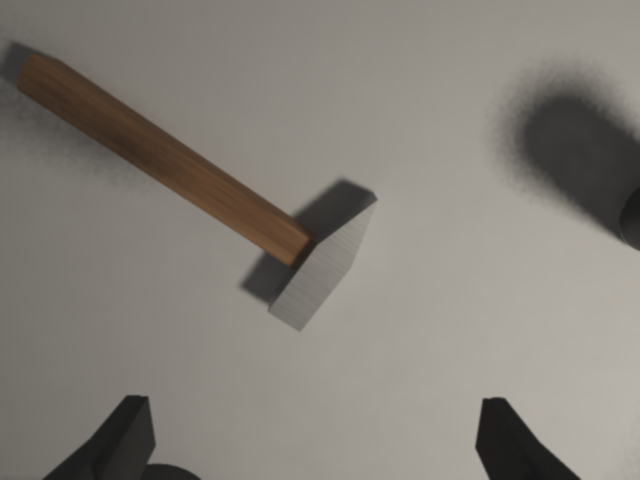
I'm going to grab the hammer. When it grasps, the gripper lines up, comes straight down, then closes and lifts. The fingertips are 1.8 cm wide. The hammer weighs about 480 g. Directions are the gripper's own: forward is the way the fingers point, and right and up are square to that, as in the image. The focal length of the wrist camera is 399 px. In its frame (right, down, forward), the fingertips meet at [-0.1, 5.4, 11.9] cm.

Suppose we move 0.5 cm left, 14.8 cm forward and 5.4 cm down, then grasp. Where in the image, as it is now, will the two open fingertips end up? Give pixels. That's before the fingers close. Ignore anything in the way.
[241, 325] and [381, 326]

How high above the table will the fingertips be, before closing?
1.7 cm

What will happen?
A finger catches its edge, and pushes it aside.

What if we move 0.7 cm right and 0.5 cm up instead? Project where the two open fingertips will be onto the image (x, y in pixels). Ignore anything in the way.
[175, 406] and [504, 408]

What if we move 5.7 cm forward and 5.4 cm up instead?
[194, 201] and [441, 202]

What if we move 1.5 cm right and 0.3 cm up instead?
[203, 411] and [531, 413]

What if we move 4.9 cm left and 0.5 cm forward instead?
[2, 407] and [314, 409]
